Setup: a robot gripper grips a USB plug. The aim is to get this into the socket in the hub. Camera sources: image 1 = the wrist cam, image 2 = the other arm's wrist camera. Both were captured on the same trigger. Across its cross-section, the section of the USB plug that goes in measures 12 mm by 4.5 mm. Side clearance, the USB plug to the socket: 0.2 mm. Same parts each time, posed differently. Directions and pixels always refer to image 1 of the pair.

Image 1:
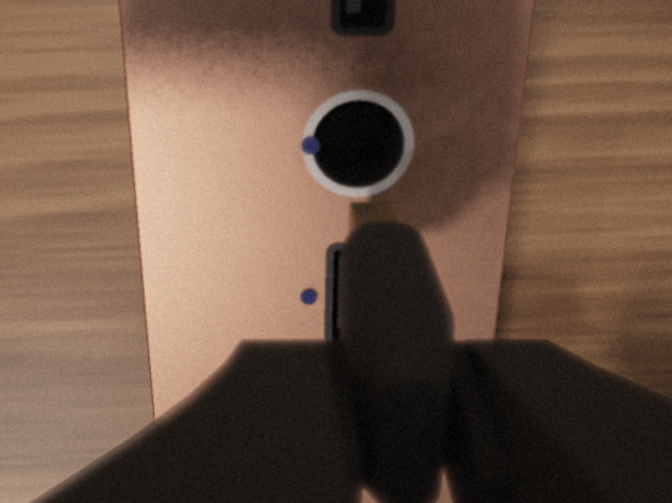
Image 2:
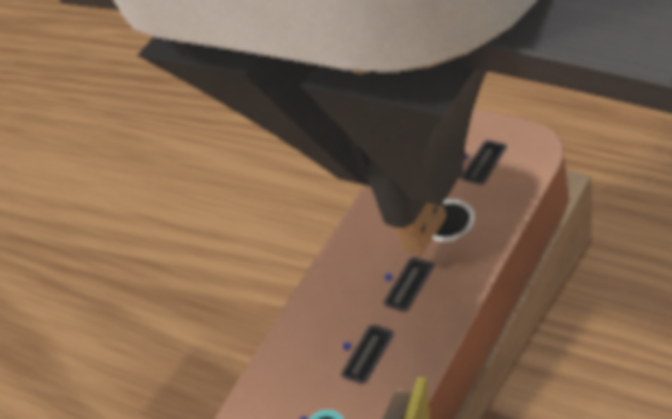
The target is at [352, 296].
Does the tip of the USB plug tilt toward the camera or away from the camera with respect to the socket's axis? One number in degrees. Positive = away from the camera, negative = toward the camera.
1

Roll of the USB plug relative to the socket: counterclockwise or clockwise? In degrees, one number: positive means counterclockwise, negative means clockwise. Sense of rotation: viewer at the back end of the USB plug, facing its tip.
0

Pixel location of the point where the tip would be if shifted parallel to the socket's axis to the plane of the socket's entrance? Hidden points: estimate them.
[363, 226]

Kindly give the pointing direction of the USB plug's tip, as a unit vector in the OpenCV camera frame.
[0.01, -0.37, 0.93]

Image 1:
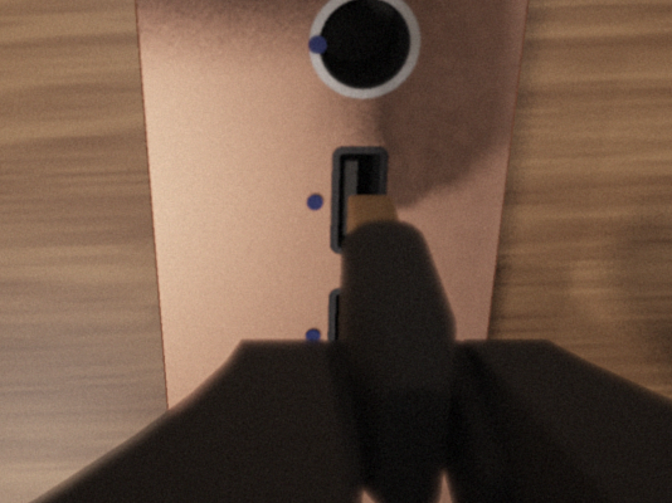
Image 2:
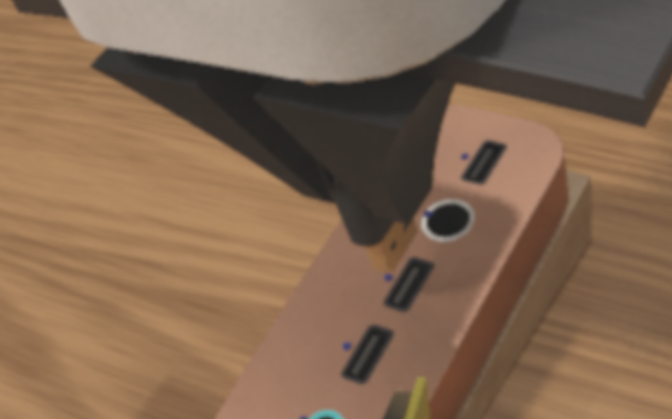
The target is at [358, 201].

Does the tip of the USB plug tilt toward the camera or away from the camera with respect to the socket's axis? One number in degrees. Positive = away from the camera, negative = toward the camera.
0

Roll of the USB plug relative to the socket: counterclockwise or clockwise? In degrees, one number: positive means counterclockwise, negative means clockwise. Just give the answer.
0

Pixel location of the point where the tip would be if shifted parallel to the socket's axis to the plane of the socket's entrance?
[358, 201]

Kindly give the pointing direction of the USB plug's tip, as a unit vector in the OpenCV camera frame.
[0.00, -0.40, 0.92]

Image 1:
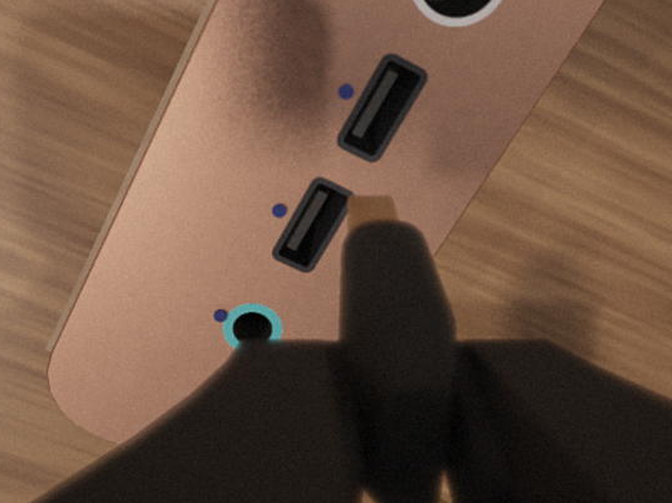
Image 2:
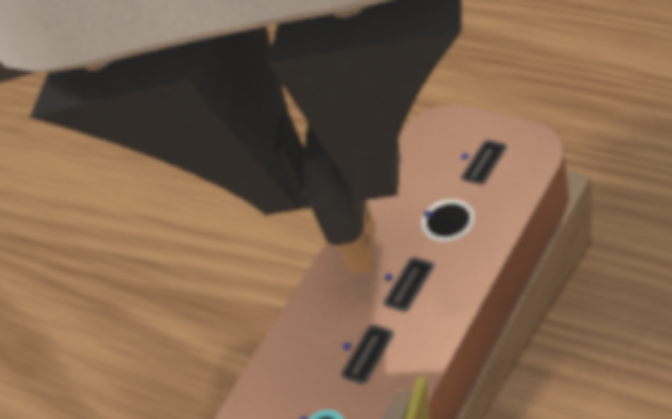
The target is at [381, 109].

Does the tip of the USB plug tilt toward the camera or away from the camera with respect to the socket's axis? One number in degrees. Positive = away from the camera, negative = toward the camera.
0

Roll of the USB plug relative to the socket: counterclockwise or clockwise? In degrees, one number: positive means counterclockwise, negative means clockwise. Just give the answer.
27

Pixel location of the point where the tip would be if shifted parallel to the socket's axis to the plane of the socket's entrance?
[351, 167]

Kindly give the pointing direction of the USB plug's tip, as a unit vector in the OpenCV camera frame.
[0.00, -0.40, 0.92]

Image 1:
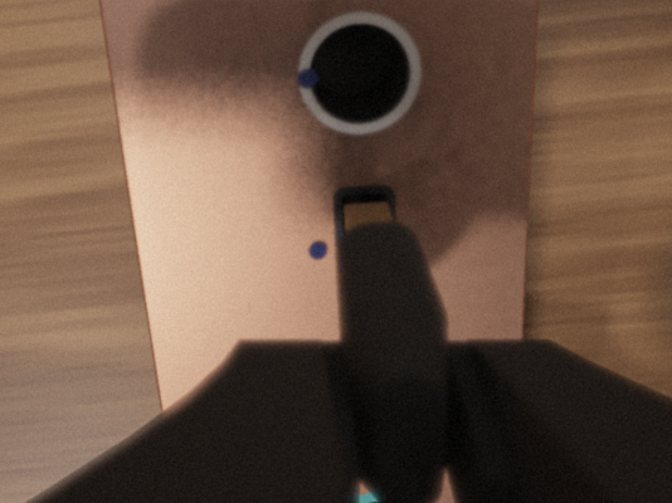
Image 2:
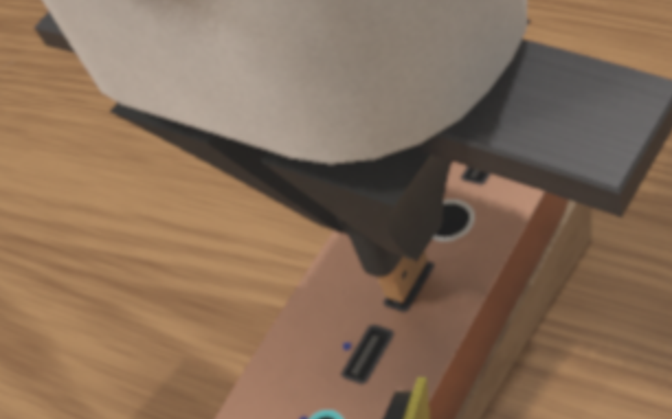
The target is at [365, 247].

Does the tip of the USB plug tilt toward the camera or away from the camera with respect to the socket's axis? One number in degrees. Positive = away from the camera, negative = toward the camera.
0

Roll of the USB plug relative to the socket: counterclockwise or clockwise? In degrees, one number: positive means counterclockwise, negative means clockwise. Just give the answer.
0

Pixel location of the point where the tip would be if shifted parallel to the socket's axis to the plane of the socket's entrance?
[365, 247]

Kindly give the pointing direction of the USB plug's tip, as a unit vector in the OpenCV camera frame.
[0.01, -0.36, 0.93]

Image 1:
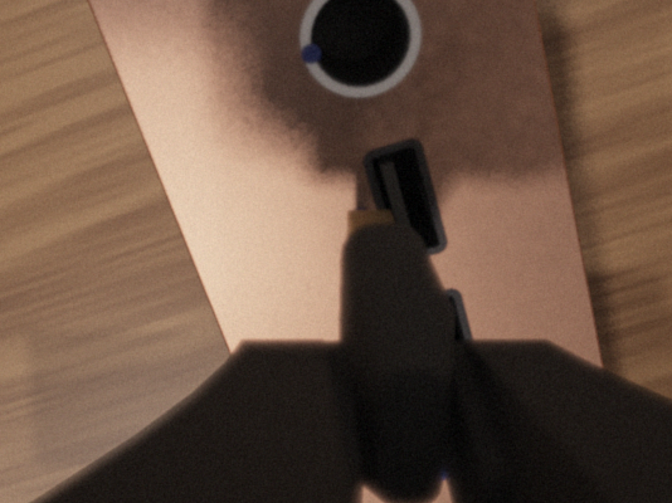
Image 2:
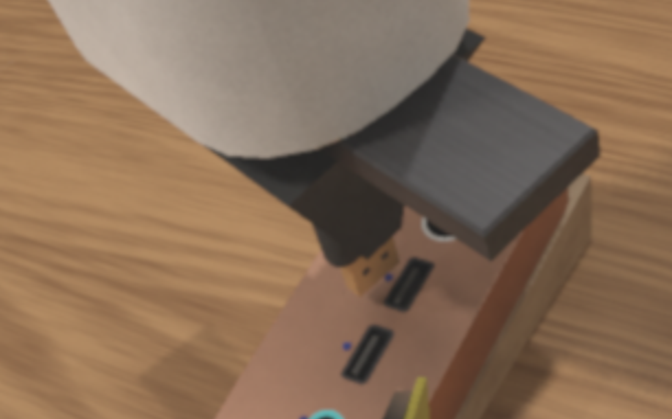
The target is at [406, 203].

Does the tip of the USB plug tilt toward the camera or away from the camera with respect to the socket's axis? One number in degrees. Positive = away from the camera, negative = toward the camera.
4

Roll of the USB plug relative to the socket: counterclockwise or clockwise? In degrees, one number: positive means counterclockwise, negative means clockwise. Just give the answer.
-17

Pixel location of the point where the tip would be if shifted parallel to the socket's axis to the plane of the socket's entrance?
[363, 243]

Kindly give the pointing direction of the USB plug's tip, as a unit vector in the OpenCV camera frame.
[0.00, -0.32, 0.95]
